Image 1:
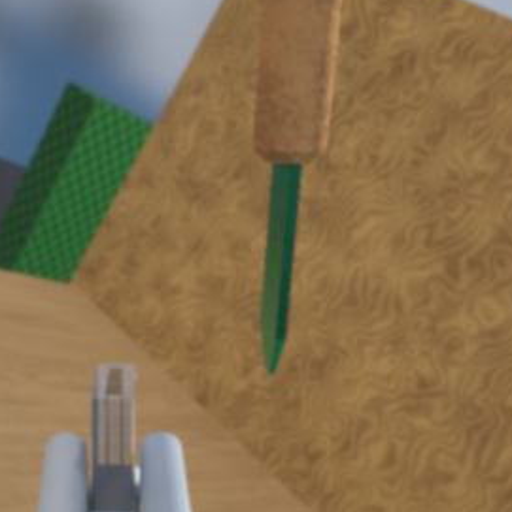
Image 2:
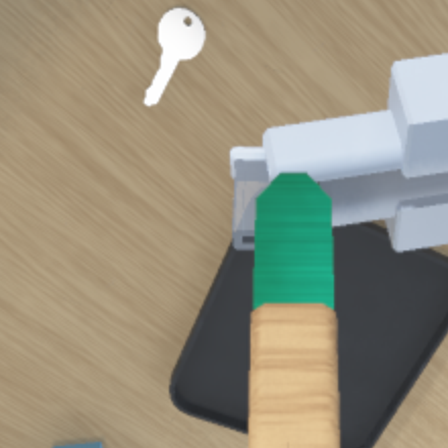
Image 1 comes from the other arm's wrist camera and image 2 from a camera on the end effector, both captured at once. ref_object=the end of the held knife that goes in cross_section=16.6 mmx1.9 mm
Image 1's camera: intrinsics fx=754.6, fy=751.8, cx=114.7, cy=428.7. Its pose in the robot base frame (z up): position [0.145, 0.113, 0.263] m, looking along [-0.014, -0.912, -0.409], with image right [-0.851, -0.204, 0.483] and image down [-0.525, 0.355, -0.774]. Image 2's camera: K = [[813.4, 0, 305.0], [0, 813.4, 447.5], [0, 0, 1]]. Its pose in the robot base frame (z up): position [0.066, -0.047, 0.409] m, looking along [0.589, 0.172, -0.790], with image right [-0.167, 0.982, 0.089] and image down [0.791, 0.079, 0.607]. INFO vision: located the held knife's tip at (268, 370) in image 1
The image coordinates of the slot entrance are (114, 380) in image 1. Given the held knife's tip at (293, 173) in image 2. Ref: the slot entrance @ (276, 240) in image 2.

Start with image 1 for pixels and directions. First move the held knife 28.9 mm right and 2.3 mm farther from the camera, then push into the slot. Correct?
Not yet. That move goes the wrong way. Shift the held knife 28.9 mm left and 2.3 mm farther from the camera. Then push it straight in.
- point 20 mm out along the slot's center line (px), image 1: (114, 276)
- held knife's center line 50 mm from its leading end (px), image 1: (294, 72)
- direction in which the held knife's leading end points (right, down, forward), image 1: [0.00, 0.93, 0.37]
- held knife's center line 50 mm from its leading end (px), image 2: (293, 370)
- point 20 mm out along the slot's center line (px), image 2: (274, 306)
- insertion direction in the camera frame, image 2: [0.00, -0.92, 0.40]
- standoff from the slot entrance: 3.8 mm
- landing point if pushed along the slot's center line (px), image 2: (293, 160)
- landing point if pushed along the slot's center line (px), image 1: (267, 389)
